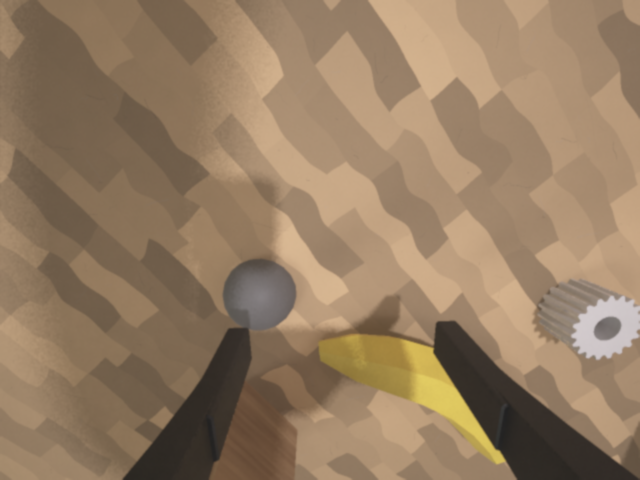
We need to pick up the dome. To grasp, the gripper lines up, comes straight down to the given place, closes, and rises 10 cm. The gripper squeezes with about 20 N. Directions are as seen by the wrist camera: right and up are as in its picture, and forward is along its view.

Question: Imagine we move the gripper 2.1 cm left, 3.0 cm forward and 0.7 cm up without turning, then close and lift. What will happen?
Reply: It slips out of the fingers as they lift.
